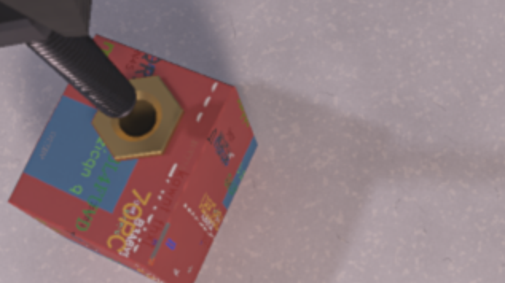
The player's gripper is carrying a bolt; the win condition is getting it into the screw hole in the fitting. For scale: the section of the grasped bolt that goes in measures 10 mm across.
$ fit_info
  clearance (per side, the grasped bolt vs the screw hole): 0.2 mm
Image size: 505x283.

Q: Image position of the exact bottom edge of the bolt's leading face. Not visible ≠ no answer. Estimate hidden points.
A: [116, 118]
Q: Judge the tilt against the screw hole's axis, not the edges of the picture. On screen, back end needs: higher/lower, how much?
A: Higher, 6°
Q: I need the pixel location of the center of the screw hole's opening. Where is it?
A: [136, 115]
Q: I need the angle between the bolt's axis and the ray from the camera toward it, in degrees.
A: 23°
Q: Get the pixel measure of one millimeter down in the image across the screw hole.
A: 3.7
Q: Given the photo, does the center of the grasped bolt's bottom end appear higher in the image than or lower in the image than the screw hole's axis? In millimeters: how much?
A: Lower, 1.8 mm
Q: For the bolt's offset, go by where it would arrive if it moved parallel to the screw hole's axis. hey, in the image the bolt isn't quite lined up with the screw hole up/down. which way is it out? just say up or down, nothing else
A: down
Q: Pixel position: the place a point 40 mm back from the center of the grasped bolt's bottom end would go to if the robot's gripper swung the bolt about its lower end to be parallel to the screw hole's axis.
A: [59, 20]
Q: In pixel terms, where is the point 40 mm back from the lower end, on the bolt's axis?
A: [59, 40]
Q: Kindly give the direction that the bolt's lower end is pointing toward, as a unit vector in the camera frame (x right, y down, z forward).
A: [-0.01, 0.21, 0.98]
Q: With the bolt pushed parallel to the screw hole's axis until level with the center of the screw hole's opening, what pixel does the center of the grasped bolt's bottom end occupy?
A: [135, 122]
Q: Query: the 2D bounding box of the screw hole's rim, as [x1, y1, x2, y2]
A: [116, 96, 155, 135]
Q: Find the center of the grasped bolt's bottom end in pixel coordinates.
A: [117, 98]
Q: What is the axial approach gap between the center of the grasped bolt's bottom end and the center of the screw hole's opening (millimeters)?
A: 15.9 mm
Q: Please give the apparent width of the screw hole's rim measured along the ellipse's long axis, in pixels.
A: 41 px
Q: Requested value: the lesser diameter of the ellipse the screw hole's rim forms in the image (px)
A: 36 px
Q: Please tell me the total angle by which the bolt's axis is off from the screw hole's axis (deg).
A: 6°
